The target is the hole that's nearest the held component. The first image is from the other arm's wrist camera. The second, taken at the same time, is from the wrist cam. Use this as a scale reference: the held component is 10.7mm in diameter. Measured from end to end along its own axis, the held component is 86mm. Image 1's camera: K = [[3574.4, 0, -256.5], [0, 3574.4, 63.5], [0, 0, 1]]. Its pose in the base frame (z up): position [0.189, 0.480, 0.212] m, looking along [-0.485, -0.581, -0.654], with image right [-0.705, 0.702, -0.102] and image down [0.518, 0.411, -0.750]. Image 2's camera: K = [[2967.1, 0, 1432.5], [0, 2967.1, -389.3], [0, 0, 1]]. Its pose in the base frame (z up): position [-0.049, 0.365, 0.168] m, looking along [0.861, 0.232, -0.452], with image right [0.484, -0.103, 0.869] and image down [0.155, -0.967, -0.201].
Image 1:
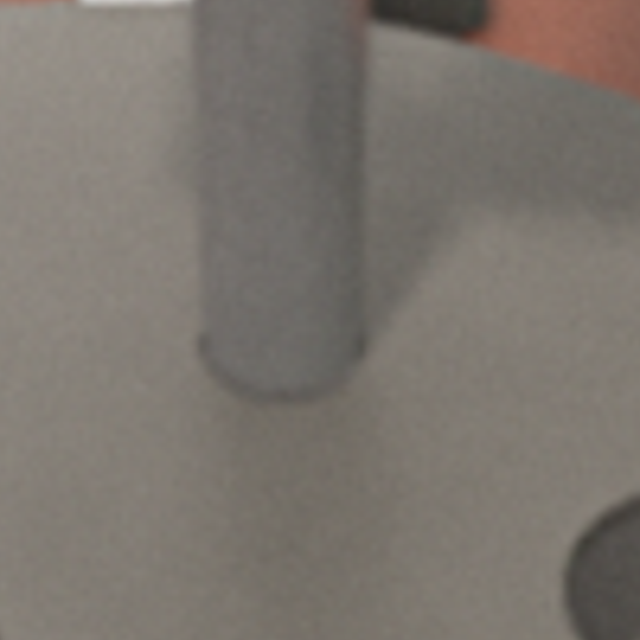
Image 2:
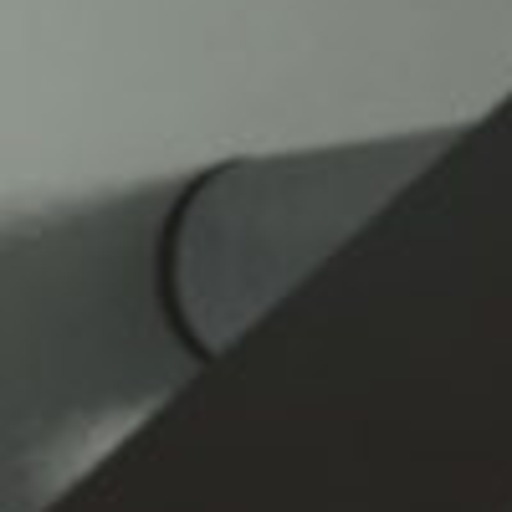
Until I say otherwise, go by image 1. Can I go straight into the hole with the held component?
Yes. It's lined up and straight, so guide it straight in.
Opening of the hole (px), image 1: (281, 344)
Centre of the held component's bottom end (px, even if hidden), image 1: (281, 342)
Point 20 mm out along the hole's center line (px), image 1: (280, 122)
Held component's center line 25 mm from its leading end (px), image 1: (279, 60)
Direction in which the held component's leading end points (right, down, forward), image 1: [0.10, 0.75, 0.65]
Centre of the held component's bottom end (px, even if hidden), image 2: (249, 264)
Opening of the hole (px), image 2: (247, 264)
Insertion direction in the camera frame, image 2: [-0.87, 0.20, 0.45]
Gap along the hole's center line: 0.2 mm
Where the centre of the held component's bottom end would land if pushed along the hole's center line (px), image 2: (247, 264)
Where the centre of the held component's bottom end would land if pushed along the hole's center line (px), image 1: (281, 344)
